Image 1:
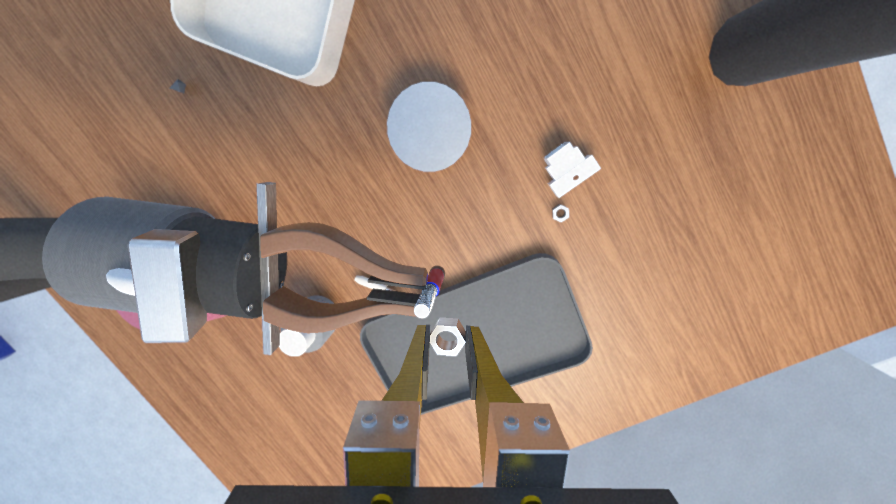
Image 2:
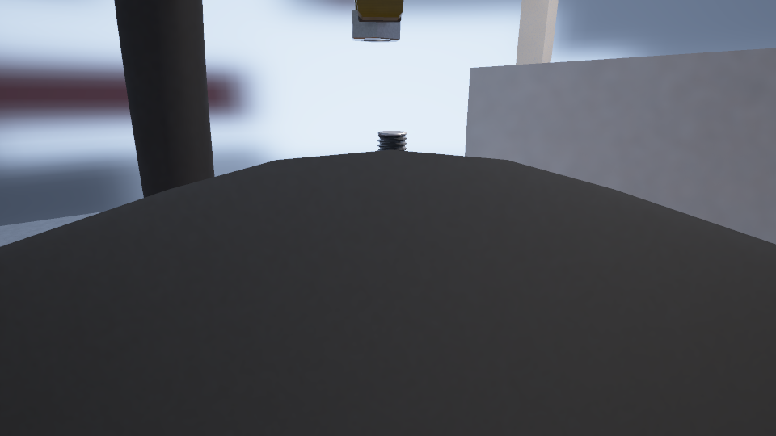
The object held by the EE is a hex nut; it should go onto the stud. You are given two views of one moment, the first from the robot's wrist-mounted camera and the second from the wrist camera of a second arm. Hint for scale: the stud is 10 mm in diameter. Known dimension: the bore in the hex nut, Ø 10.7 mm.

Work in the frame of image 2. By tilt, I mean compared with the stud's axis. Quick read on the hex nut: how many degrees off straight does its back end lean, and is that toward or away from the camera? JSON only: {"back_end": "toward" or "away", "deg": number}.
{"back_end": "toward", "deg": 2}
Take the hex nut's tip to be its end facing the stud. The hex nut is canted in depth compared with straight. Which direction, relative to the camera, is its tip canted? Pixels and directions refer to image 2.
Away from the camera
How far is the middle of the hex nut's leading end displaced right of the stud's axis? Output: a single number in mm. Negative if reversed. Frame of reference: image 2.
-6
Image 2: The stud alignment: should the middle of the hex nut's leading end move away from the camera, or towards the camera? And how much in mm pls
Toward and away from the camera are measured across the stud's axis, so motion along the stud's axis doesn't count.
towards, 19 mm
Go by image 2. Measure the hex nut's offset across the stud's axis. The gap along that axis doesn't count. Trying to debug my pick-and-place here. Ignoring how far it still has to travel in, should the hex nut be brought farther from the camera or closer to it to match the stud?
Closer
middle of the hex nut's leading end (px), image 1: (449,331)
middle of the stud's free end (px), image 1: (421,311)
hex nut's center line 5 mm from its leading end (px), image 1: (447,337)
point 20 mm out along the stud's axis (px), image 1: (414,327)
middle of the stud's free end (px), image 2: (392,132)
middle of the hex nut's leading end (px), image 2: (375,40)
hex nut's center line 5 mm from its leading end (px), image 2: (375,24)
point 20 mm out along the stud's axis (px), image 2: (392,66)
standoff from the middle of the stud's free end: 29 mm
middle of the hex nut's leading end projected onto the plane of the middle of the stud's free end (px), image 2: (376,126)
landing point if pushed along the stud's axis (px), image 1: (454,307)
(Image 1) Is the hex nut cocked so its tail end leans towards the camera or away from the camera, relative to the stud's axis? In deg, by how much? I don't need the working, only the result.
away, 1 deg
